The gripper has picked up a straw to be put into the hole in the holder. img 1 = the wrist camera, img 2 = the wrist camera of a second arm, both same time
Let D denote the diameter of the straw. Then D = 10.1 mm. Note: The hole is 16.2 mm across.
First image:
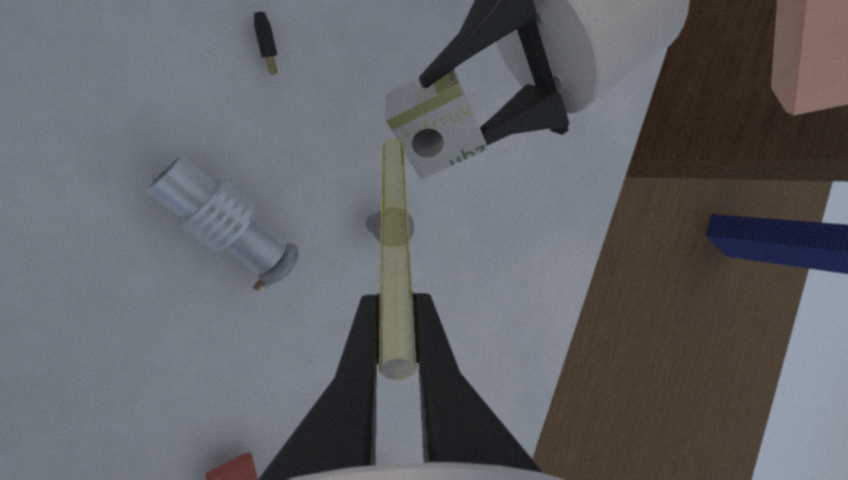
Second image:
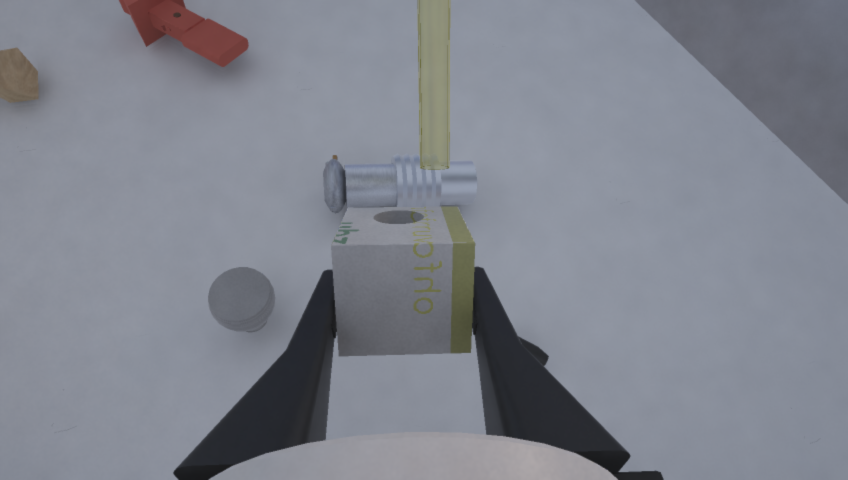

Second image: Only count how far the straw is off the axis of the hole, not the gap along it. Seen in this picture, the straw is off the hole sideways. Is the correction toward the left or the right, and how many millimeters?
Toward the left, 12.0 mm

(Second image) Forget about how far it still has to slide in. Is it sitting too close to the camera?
No

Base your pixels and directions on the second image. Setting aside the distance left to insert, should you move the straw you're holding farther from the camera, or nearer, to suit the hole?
Nearer
